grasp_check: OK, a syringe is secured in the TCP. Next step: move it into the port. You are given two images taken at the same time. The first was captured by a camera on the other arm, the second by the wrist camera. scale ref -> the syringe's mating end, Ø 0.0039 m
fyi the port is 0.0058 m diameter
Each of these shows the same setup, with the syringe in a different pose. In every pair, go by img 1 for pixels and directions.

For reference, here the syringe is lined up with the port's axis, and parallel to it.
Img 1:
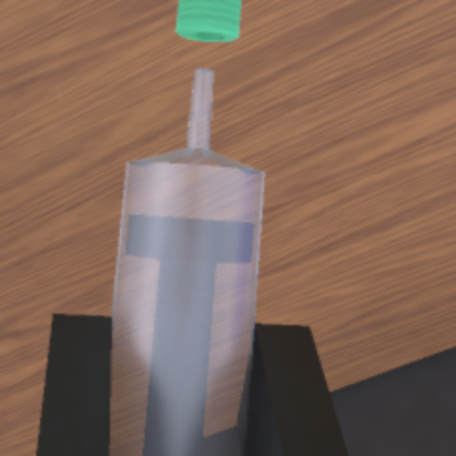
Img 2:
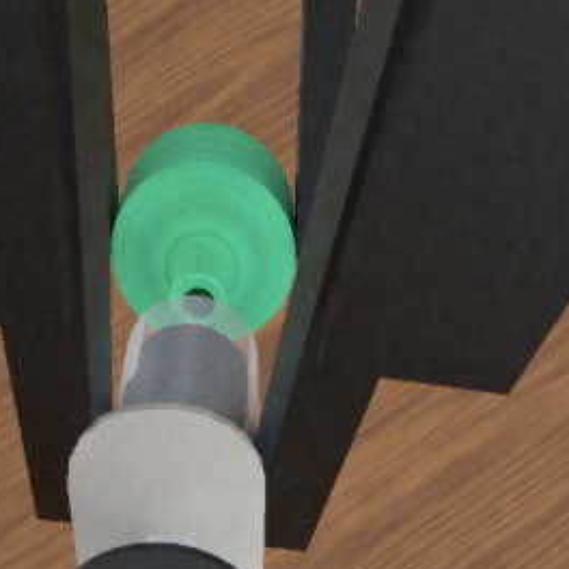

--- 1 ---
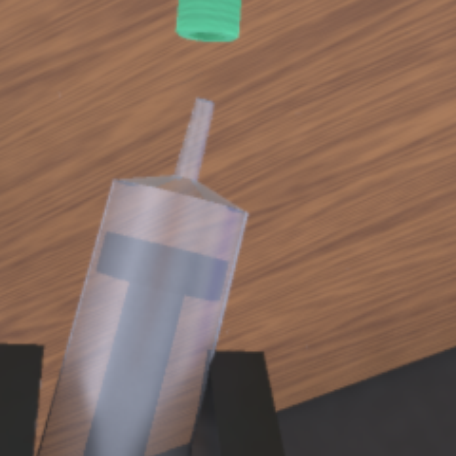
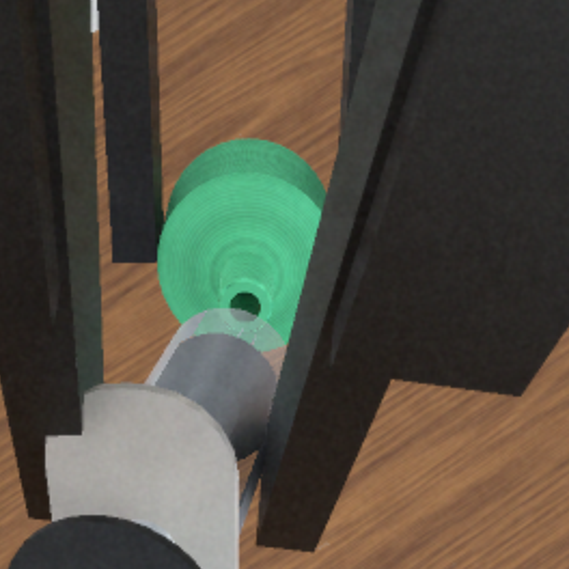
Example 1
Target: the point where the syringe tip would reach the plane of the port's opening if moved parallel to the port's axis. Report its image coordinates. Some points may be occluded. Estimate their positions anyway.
[211, 37]

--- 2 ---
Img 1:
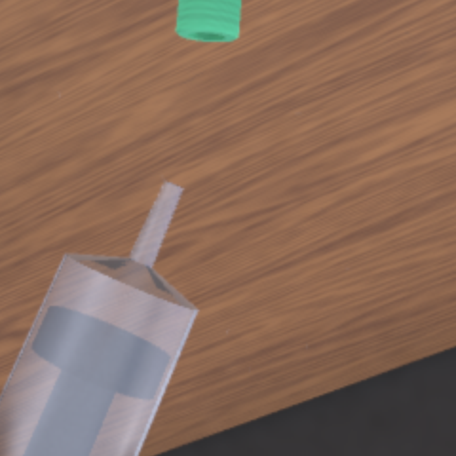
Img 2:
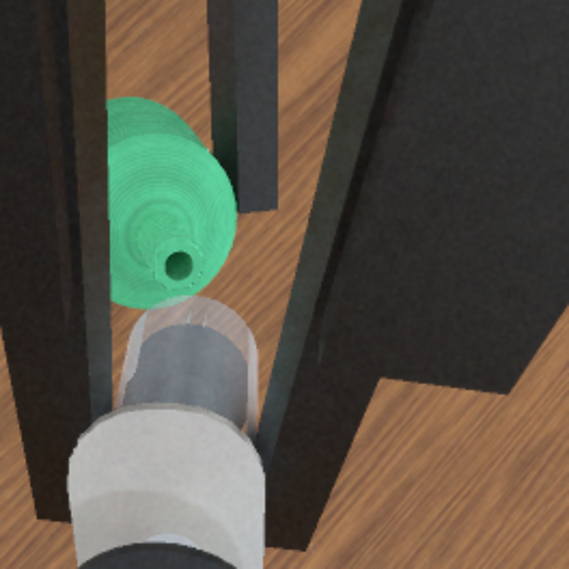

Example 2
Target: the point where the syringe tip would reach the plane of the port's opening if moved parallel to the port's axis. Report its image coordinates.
[187, 32]

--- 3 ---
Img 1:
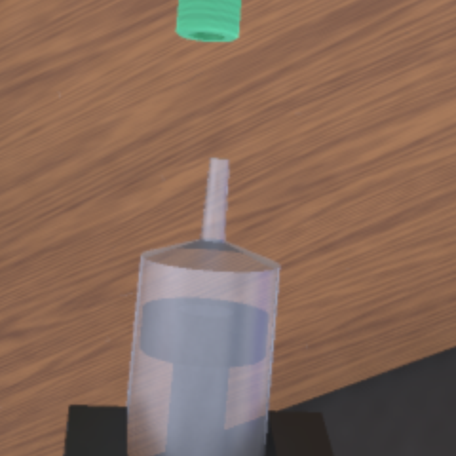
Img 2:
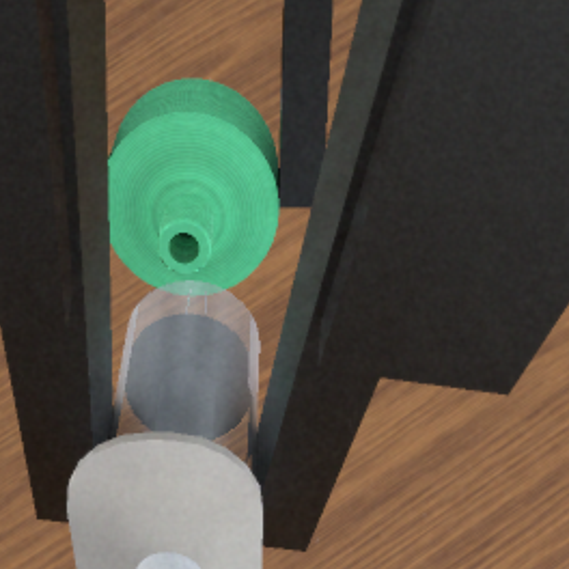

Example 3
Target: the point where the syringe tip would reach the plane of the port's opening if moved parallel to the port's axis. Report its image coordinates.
[229, 38]

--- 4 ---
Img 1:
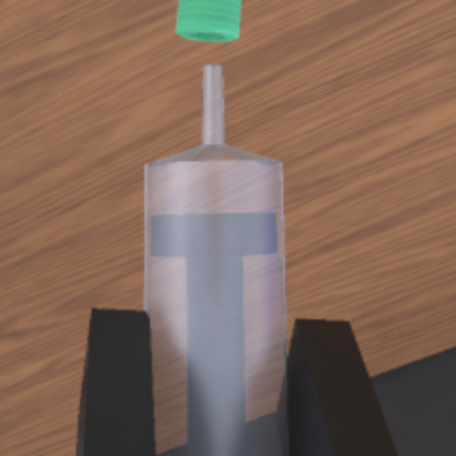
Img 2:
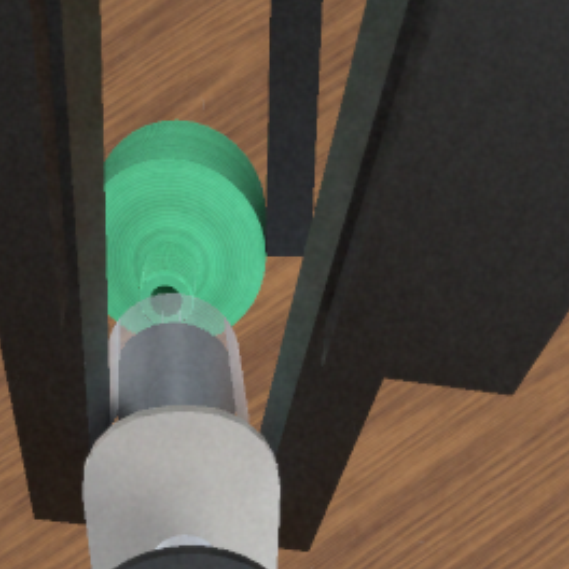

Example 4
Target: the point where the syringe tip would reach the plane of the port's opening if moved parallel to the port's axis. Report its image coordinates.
[215, 37]
